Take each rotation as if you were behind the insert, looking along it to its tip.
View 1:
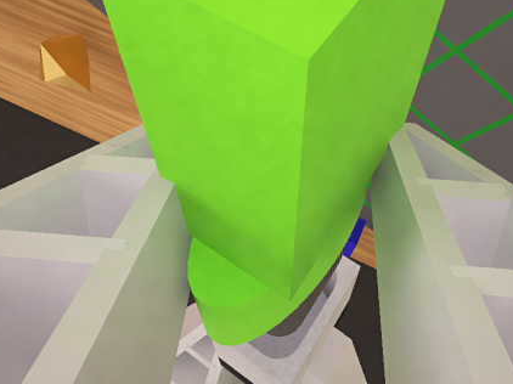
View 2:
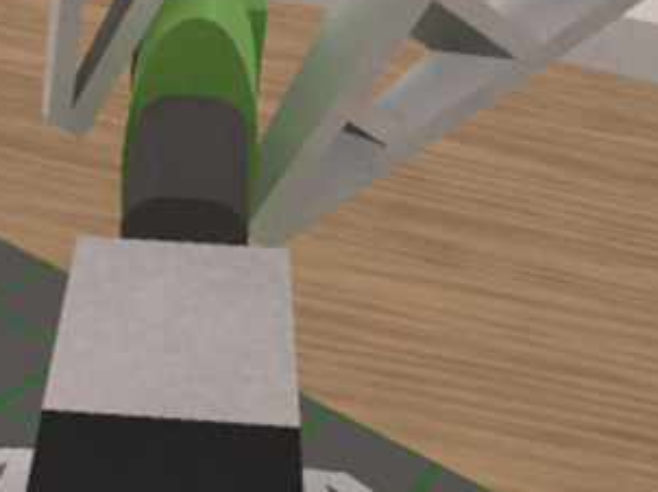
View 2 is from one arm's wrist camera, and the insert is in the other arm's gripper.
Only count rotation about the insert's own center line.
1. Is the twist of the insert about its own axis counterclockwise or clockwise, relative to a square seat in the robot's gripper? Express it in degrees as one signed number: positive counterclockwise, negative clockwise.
-30
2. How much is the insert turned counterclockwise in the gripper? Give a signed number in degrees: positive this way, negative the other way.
-30
